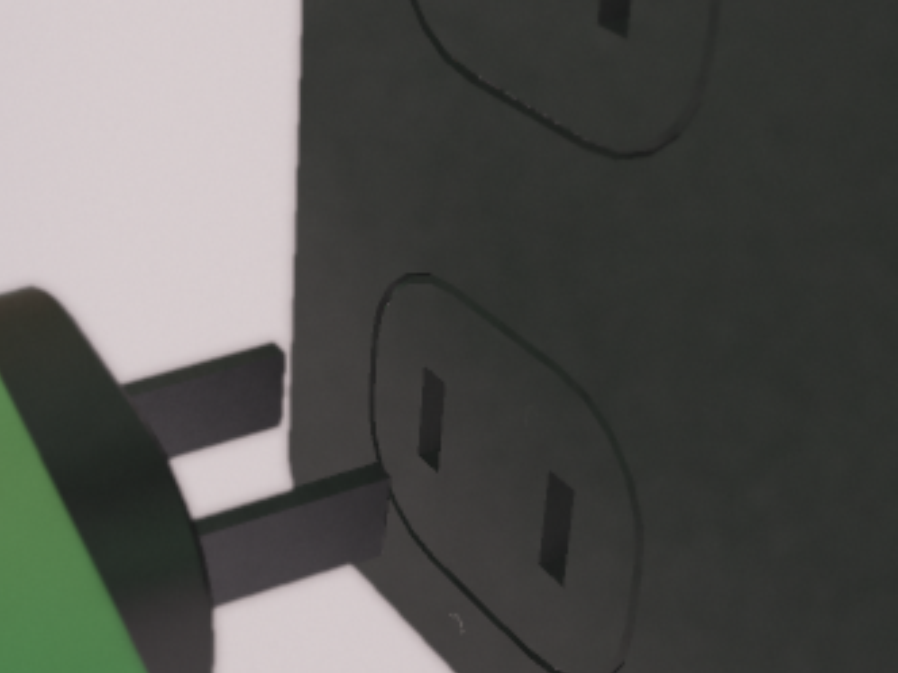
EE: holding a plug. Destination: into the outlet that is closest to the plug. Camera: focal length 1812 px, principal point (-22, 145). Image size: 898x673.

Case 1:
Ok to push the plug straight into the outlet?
No. Swing the plug's rear end 3° towards the camera, pivoting on its tip. Roll it 6° counterclockwise, as seen from its rear end. Move the plug 4.6 mm down in the image and 2.2 mm towards the camera. Then slide it straight in.
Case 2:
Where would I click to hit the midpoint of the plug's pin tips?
(331, 442)
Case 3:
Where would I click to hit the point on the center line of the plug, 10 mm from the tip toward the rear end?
(187, 485)
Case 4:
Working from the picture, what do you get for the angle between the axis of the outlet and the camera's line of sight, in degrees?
59
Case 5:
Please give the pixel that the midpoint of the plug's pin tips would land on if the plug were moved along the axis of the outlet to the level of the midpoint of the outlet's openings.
(448, 407)
